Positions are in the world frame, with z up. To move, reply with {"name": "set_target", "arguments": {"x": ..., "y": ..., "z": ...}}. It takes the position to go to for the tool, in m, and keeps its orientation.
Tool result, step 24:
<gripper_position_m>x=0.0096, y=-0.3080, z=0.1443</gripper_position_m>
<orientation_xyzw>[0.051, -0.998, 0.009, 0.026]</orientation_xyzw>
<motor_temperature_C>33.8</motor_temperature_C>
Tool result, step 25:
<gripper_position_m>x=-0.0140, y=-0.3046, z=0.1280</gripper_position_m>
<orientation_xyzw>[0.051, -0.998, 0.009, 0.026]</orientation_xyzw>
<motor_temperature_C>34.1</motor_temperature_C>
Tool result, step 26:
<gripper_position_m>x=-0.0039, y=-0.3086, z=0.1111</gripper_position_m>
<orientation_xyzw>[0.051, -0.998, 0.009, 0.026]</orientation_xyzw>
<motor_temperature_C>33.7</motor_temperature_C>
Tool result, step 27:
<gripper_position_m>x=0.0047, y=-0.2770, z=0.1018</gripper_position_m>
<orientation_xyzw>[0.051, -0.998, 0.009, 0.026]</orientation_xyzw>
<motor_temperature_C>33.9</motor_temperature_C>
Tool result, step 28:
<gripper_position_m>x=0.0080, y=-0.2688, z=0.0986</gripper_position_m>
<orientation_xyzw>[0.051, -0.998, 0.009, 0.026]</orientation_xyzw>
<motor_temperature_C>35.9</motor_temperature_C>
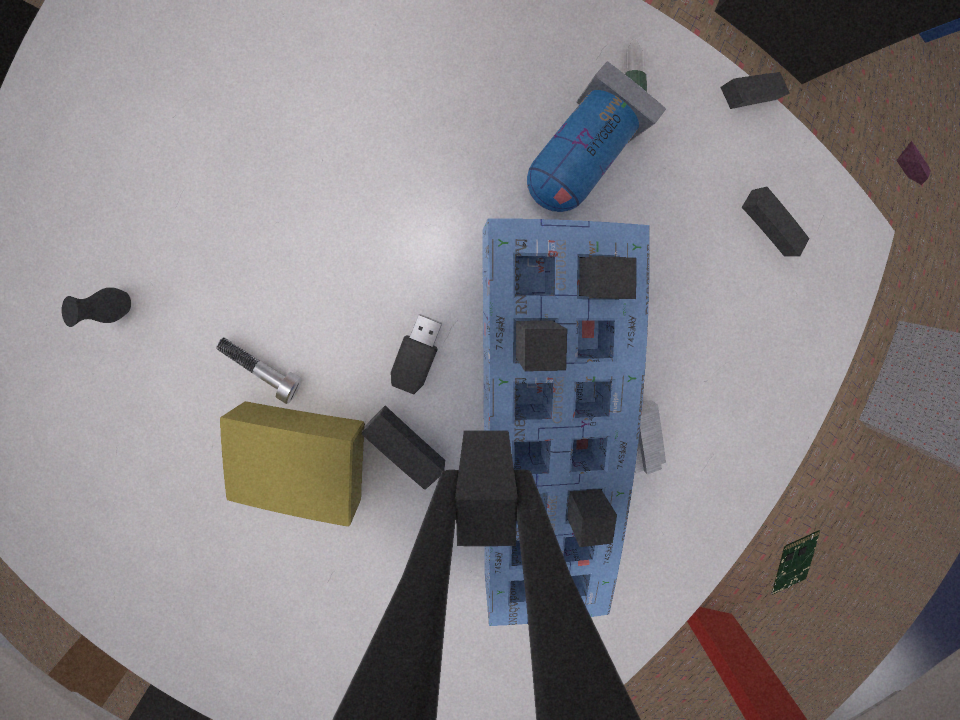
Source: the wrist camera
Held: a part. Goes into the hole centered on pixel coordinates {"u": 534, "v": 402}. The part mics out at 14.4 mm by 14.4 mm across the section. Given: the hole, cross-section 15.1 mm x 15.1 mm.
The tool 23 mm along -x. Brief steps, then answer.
Now at x=0.0080, y=-0.2688, z=0.0986
Move by x=-0.0230, y=0.0000, z=0.0000
x: 0.0080 - 0.0230 = -0.0150
y: -0.2688 + 0.0000 = -0.2688
z: 0.0986 + 0.0000 = 0.0986
Answer: {"name": "set_target", "arguments": {"x": -0.0150, "y": -0.2688, "z": 0.0986}}
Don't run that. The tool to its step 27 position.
{"name": "set_target", "arguments": {"x": 0.0047, "y": -0.2770, "z": 0.1018}}
